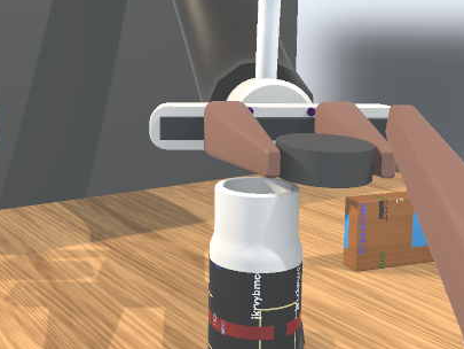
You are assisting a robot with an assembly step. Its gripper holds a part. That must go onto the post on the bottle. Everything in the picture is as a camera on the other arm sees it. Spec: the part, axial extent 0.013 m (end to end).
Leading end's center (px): (322, 175)
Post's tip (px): (257, 185)
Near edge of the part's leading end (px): (324, 187)
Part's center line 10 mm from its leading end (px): (324, 149)
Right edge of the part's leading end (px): (372, 179)
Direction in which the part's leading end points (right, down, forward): [-0.04, 0.99, 0.15]
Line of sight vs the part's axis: 77 degrees
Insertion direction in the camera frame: [-0.01, 0.99, 0.12]
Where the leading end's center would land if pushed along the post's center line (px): (322, 185)

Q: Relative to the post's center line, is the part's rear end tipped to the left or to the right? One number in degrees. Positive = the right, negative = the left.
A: 2

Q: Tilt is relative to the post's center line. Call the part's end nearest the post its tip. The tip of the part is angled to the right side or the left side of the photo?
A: It is angled to the left side.

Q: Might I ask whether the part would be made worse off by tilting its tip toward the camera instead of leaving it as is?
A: No

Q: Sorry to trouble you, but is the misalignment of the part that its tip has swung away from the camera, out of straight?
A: Yes

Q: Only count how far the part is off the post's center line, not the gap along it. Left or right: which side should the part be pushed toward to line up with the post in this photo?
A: left

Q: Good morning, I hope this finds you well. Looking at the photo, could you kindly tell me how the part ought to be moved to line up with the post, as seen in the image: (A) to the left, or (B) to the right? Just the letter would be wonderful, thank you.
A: A
